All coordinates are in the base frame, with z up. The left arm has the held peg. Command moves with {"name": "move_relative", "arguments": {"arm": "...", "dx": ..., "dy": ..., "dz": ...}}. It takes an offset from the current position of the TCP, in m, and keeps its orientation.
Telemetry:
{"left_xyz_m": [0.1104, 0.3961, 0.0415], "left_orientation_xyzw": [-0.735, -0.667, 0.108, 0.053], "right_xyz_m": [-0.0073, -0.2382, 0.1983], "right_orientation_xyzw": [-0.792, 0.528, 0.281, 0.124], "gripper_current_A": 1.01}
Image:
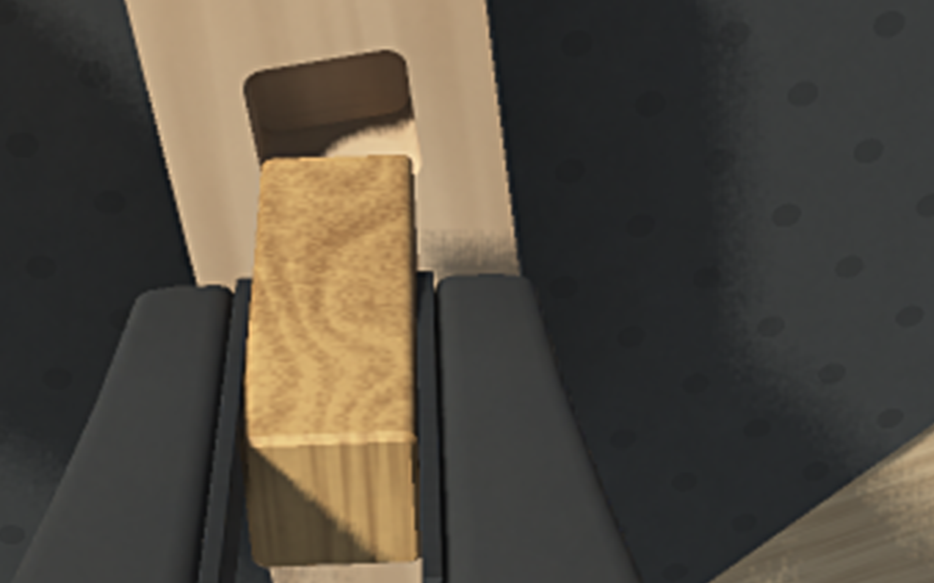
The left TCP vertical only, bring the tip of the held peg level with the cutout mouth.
{"name": "move_relative", "arguments": {"arm": "left", "dx": 0.0000, "dy": 0.0000, "dz": -0.0103}}
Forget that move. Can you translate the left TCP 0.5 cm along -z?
{"name": "move_relative", "arguments": {"arm": "left", "dx": 0.0000, "dy": 0.0000, "dz": -0.0050}}
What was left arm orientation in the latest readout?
[-0.735, -0.667, 0.108, 0.053]
